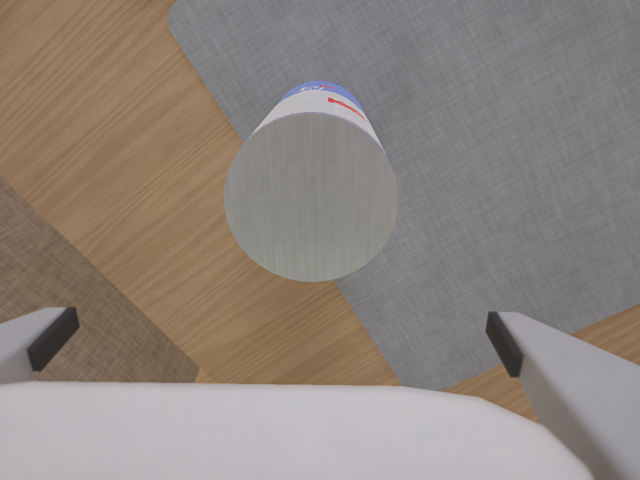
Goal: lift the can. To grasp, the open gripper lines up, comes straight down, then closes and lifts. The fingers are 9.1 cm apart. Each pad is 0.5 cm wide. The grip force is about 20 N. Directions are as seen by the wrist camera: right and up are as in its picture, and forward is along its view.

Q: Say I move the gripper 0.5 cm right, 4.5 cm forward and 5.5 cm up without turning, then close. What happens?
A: A finger catches its edge, and pushes it aside.

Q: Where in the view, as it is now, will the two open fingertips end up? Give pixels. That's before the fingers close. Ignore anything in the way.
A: [166, 120] and [452, 121]

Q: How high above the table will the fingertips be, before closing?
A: 11.7 cm

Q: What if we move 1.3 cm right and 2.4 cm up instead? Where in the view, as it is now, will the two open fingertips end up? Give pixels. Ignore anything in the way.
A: [137, 211] and [545, 214]
